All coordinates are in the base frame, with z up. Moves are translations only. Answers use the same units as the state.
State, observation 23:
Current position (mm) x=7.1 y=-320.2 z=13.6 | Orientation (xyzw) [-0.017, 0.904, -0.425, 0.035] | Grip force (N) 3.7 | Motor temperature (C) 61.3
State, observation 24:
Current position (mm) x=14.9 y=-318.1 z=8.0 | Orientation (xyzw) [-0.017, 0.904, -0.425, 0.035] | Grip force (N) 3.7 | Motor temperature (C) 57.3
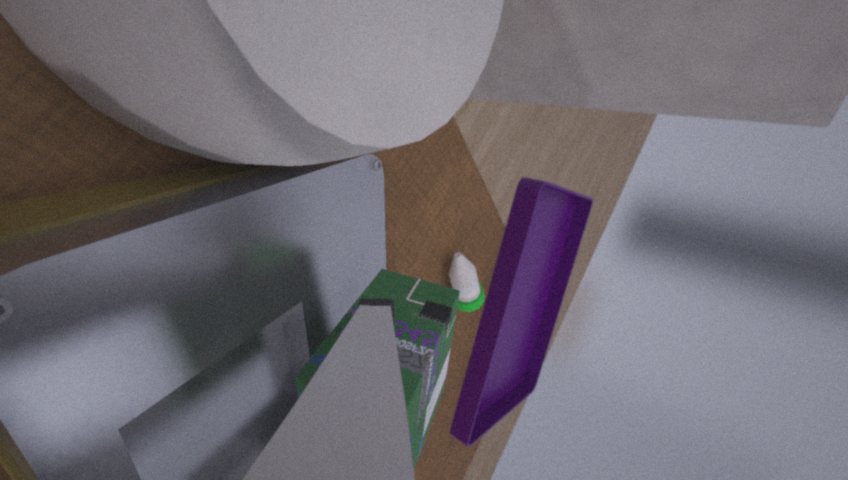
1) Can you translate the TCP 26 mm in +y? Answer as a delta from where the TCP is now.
x=0.0 y=26.0 z=0.0

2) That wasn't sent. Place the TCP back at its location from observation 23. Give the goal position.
x=7.1 y=-320.2 z=13.6
